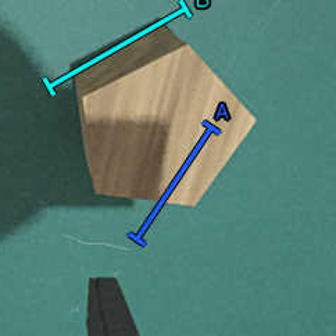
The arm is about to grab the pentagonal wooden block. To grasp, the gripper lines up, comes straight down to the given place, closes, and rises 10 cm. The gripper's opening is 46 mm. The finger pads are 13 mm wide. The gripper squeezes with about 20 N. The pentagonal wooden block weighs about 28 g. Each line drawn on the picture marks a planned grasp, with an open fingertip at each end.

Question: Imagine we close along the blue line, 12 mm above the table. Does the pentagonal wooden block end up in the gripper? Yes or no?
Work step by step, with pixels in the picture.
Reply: Open fingertips: [136, 239] and [211, 127]
Way in: a finger hits the pentagonal wooden block at [214, 138].
Answer: No
